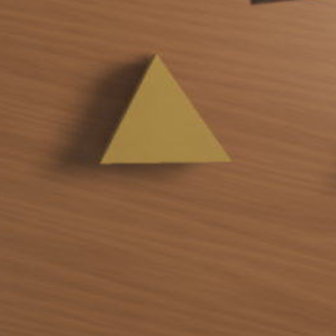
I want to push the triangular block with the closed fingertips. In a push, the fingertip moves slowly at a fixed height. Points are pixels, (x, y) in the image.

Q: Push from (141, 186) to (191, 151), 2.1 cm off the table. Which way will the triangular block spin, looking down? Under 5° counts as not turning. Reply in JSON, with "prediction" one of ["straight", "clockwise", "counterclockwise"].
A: {"prediction": "counterclockwise"}
